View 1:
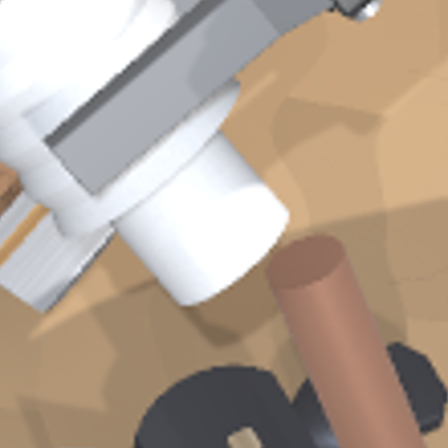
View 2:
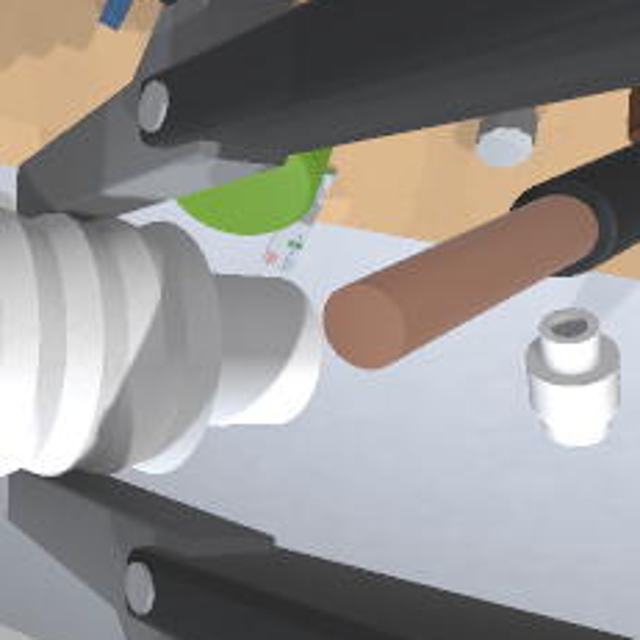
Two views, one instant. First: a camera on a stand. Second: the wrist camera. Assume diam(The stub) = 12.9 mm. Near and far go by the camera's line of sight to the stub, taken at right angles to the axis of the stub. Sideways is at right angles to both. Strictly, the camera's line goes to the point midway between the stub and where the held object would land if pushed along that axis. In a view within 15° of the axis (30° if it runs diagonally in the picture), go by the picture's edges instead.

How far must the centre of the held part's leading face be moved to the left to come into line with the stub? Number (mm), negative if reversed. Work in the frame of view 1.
-9.8

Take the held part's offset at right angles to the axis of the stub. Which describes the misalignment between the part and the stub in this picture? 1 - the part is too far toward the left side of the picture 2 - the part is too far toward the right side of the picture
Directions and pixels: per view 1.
1

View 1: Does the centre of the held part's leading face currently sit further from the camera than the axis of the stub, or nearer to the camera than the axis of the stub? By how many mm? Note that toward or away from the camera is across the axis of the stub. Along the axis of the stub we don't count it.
Nearer, 2.7 mm

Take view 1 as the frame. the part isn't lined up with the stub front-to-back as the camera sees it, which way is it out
forward, toward the camera

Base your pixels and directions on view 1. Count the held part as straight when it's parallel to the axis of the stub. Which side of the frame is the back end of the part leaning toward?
Left

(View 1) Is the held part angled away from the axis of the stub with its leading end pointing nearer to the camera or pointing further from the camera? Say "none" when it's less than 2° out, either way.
Nearer

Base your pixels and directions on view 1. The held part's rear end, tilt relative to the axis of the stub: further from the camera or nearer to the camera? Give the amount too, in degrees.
Further, 16.9°
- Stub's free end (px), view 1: (304, 261)
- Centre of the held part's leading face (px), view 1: (233, 257)
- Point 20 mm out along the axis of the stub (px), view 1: (261, 160)
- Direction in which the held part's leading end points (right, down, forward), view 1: [0.63, 0.70, 0.33]
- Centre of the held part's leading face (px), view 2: (272, 350)
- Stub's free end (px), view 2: (362, 327)
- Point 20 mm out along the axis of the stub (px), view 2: (273, 371)
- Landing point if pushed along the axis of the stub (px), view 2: (304, 335)
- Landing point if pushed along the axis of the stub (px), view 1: (250, 296)

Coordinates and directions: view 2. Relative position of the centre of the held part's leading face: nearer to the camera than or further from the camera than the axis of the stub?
Further

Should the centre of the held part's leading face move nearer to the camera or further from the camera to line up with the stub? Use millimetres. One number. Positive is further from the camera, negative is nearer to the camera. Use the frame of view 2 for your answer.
-9.8
